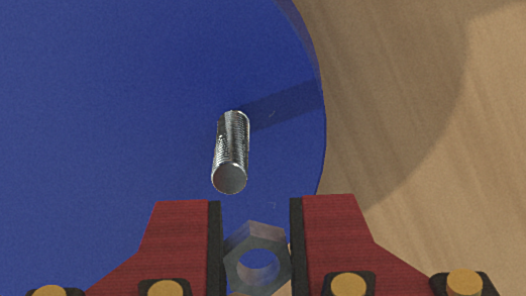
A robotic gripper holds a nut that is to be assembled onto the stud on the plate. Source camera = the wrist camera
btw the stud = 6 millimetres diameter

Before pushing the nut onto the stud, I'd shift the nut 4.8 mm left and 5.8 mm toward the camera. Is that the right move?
No. Tilt the nut's back end 3.9° left and 2.7° away from the camera, pivoting on its leading end. Then make that move, and guide it straight on.
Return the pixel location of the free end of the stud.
(229, 179)
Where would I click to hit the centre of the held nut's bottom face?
(256, 250)
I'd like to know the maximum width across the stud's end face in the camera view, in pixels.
36 px
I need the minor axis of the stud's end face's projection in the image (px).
32 px
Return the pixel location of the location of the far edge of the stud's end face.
(228, 195)
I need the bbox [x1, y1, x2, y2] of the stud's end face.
[211, 163, 247, 194]
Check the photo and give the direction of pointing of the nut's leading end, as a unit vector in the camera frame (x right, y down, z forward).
[-0.07, -0.31, 0.95]
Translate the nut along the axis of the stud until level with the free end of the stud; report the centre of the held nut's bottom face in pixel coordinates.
(257, 211)
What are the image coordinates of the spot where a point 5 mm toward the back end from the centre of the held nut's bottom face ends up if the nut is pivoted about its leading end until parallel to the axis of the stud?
(256, 268)
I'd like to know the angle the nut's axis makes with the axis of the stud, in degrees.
4.7°
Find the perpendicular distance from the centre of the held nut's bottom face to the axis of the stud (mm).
7.5 mm
